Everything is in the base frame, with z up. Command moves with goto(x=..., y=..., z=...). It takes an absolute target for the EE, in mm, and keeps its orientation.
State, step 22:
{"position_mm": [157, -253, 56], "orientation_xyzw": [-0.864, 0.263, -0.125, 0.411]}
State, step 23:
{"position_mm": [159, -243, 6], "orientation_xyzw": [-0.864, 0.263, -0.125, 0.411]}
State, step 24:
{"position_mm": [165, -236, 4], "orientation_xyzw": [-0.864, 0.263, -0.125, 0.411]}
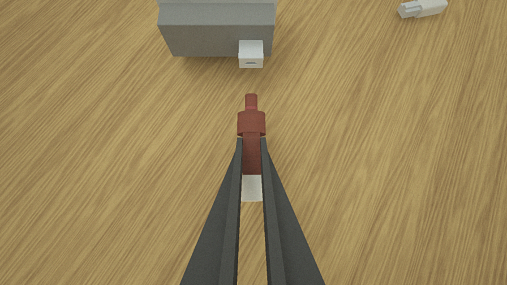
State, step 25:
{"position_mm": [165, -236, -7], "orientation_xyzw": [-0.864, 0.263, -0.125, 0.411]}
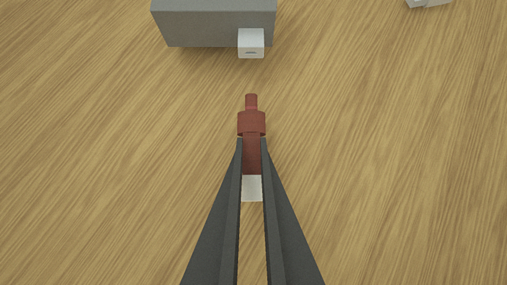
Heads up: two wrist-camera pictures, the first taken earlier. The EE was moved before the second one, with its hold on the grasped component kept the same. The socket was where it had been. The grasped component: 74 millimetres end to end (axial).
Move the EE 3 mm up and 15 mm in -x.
goto(x=150, y=-236, z=-4)
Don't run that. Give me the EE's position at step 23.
[159, -243, 6]
